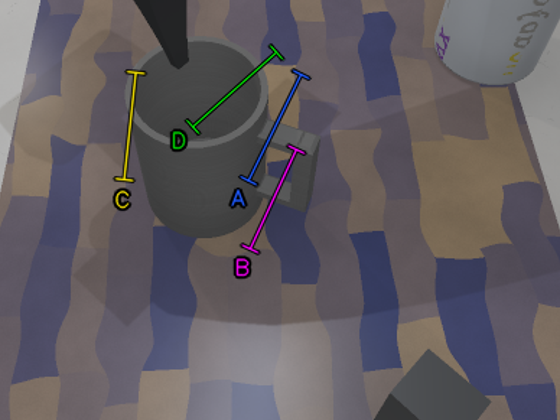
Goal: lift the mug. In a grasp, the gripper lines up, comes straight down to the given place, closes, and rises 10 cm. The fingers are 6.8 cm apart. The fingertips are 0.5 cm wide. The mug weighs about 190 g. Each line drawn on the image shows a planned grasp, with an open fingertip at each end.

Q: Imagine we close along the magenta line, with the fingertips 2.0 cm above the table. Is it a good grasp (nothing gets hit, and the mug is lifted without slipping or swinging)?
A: Yes
